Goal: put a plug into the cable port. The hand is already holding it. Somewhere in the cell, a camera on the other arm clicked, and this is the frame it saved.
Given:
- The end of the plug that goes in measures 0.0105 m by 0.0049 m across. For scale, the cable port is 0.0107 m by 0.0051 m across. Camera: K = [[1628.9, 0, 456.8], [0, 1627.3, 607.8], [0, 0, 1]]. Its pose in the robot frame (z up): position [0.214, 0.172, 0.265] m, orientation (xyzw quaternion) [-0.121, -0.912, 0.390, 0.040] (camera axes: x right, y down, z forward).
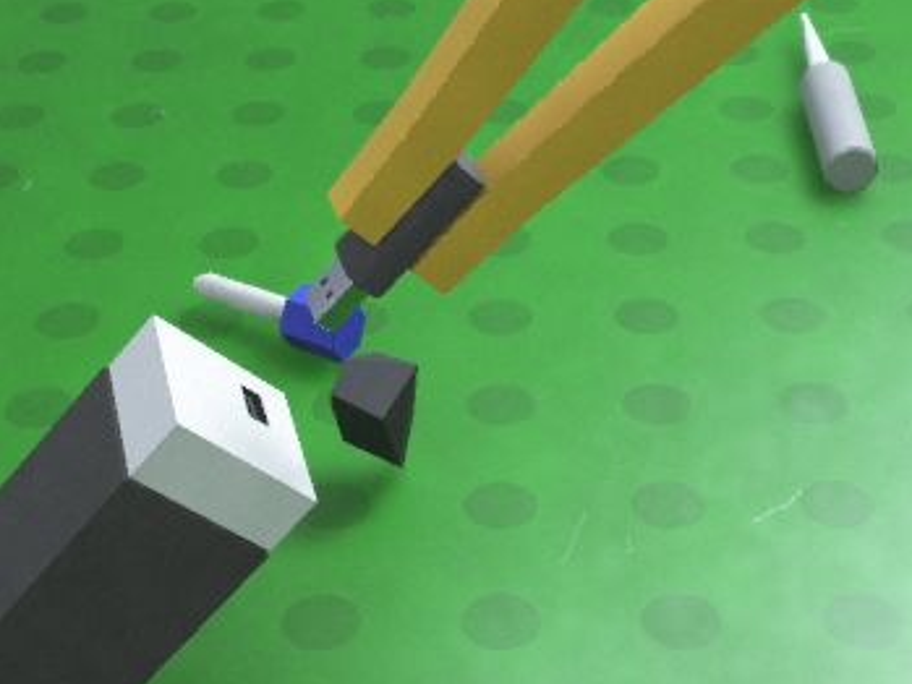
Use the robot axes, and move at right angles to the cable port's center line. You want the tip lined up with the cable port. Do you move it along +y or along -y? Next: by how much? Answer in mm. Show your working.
Move right ≈ 3.1 mm, along [-0.61, 0.50, -0.62]
Move to the far side ≈ -0.6 mm, along [-0.35, -0.87, -0.36]
y: 3.1 × 0.5 + -0.6 × -0.87 = 2.1 mm
Answer: +y, 2.1 mm
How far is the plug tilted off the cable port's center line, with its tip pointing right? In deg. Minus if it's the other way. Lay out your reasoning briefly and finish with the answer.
Tip at (318, 313)
30 mm back along its center line: (420, 202)
If it were straight, that would be at (419, 202)
The difference has a component of 1.1 px right
At about 5.36 px/mm, that's 1.1 / 5.36 = 0.2 mm
Its tail end leans asin(0.2 / 30) = 0° that way
Answer: 0
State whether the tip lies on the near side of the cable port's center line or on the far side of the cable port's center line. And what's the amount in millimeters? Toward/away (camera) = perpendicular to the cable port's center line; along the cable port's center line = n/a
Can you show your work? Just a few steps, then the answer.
Tip at (318, 313), cable port at (254, 405)
Gap along the axis ≈ 23.1 mm
Pushed straight in, it lands at (244, 394)
Its miss has a component of 1.2 px to the far side
Scale that way ≈ 1.8 px/mm
Offset = 1.2 / 1.8 = 0.7 mm
Answer: far side, 0.7 mm
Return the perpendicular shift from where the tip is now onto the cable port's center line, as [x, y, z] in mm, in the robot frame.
[-1.6, 2.1, -1.7]
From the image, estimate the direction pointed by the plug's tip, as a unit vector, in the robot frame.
[0.72, 0.00, -0.70]
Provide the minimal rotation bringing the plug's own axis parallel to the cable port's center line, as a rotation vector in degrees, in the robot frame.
[0, 0, 0]
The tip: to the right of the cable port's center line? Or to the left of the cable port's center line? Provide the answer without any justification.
left
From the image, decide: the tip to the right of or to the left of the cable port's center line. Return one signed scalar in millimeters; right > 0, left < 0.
-3.1
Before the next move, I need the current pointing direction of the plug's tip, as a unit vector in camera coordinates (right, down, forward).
[-0.68, 0.64, 0.36]
